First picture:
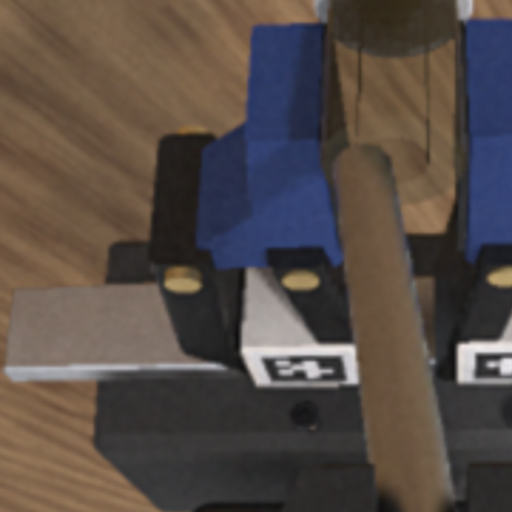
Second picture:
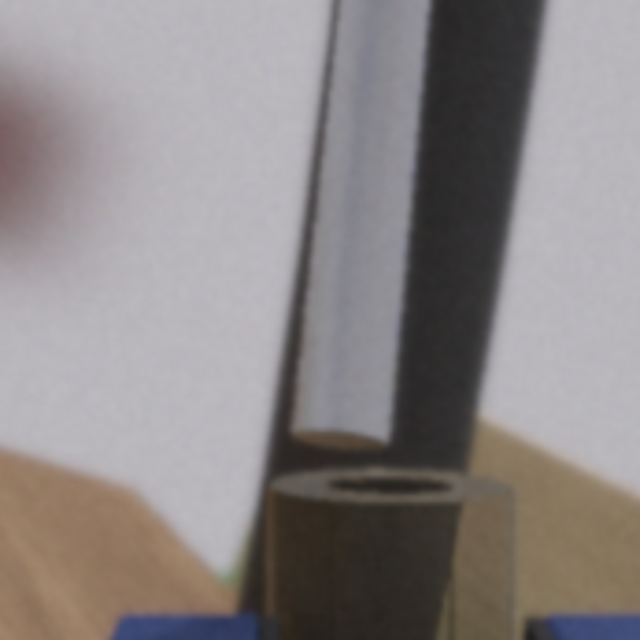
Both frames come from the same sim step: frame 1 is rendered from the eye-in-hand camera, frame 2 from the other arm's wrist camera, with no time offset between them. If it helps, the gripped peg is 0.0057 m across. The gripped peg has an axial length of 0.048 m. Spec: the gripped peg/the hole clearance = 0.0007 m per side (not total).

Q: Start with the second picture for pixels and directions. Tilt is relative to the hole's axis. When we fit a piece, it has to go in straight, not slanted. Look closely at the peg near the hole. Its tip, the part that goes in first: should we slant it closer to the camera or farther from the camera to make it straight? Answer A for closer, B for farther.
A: B
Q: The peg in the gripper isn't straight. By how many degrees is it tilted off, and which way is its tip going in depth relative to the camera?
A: 16°, tip toward the camera
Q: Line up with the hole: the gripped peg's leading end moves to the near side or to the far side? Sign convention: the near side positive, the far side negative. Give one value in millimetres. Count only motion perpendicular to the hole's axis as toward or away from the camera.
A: 2
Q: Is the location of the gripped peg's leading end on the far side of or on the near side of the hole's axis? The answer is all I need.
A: far side
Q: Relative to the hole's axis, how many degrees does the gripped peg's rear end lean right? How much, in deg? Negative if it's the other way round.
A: 5
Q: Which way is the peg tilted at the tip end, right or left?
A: Left
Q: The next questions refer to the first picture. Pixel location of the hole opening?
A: (392, 162)
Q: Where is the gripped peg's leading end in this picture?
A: (362, 168)
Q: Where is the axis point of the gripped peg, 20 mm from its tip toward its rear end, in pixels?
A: (385, 313)
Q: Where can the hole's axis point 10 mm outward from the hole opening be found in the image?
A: (392, 248)
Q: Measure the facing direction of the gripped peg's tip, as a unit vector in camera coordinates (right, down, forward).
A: [-0.12, -0.71, 0.70]
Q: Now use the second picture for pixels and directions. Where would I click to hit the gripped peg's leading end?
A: (340, 439)
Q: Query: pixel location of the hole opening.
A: (391, 485)
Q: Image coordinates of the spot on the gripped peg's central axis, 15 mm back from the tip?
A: (364, 199)
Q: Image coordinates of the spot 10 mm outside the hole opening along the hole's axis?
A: (391, 310)
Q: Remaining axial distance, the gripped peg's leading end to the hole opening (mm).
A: 2 mm
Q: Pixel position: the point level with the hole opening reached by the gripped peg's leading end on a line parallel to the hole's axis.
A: (340, 479)
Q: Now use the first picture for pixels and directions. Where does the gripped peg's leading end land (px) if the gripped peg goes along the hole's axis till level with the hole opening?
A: (363, 149)
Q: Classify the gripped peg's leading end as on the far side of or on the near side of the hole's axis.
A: near side
